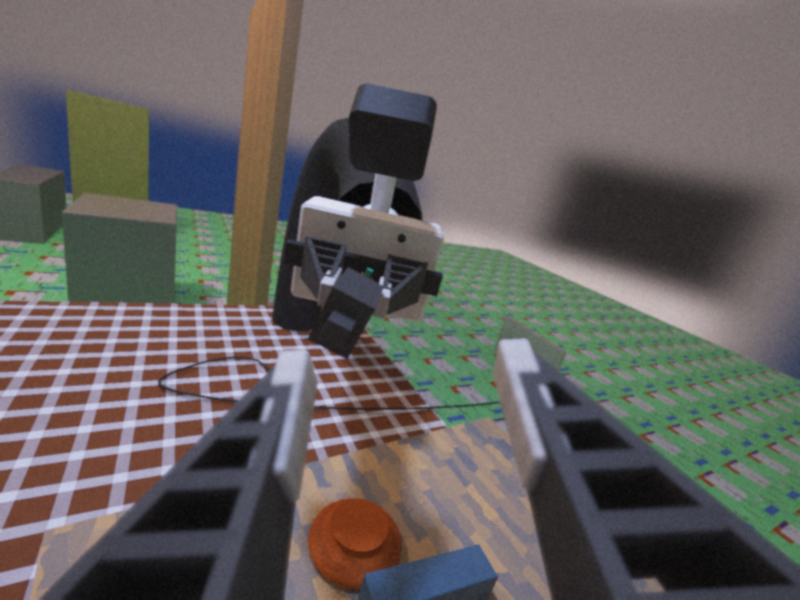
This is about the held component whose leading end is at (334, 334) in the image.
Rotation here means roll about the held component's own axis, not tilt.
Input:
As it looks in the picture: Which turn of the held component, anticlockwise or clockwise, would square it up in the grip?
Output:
Anticlockwise
